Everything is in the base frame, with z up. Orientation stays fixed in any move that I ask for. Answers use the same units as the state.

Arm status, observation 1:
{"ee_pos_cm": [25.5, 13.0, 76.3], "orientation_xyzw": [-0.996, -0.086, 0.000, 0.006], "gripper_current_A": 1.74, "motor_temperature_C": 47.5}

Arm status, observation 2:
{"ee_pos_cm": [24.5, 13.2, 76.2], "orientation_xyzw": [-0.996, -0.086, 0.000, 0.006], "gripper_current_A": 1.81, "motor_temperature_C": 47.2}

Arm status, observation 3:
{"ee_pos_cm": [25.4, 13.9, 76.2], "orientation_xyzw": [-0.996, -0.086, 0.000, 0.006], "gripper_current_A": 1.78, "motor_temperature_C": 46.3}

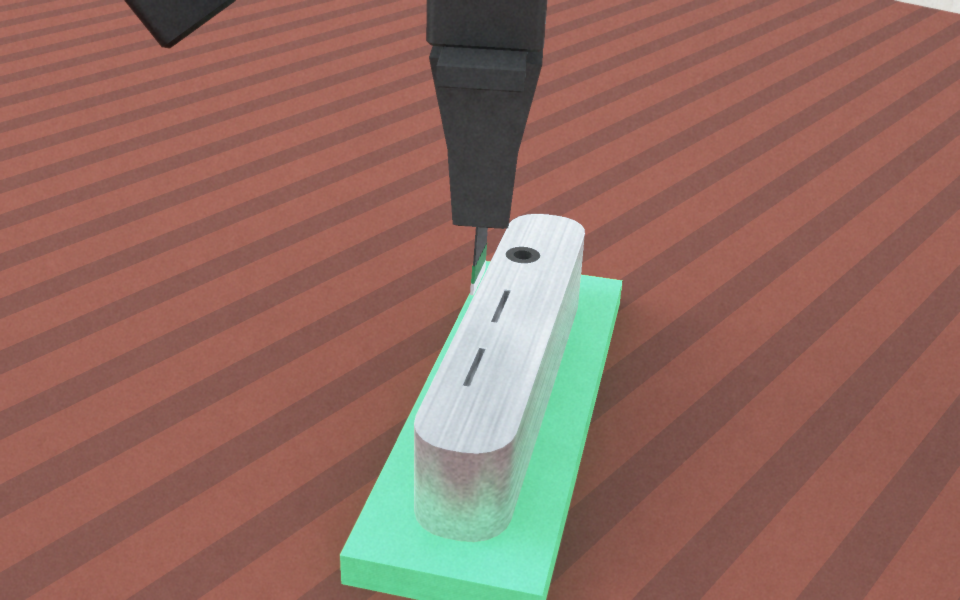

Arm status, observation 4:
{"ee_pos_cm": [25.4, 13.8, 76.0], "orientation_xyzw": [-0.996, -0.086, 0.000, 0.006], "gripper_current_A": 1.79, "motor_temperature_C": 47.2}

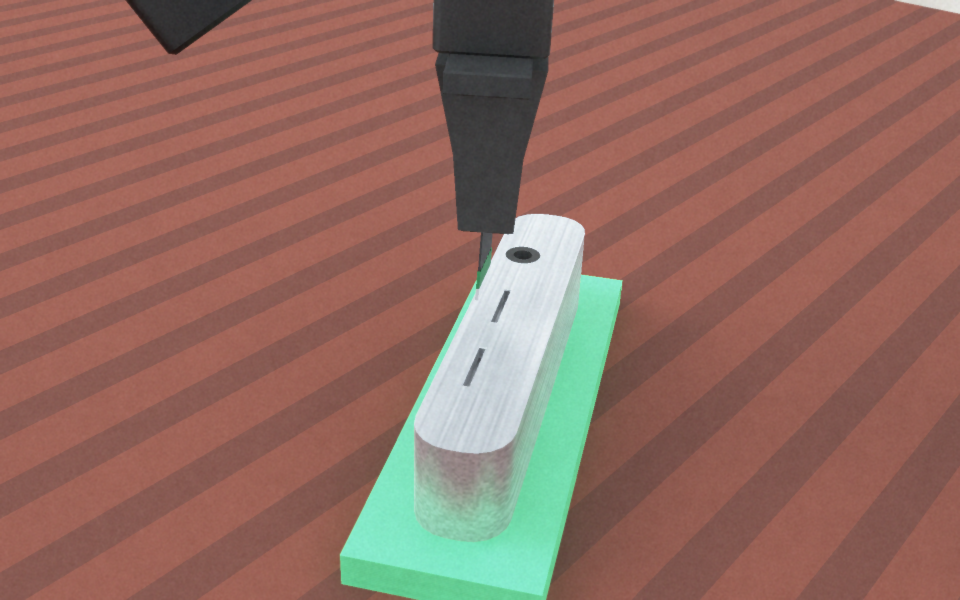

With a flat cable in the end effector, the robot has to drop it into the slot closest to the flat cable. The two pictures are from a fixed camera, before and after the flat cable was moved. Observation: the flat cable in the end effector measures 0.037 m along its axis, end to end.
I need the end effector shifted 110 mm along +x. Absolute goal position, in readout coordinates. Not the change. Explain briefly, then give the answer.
Now at [25.4, 13.8, 76.0]
Move by [11.0, 0.0, 0.0]
x: 25.4 + 11.0 = 36.4
y: 13.8 + 0.0 = 13.8
z: 76.0 + 0.0 = 76.0
So: [36.4, 13.8, 76.0]

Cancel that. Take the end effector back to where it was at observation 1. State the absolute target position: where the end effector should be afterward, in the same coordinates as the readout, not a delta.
[25.5, 13.0, 76.3]

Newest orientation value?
[-0.996, -0.086, 0.000, 0.006]

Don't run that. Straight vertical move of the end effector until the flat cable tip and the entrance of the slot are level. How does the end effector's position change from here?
[0.0, 0.0, -0.7]
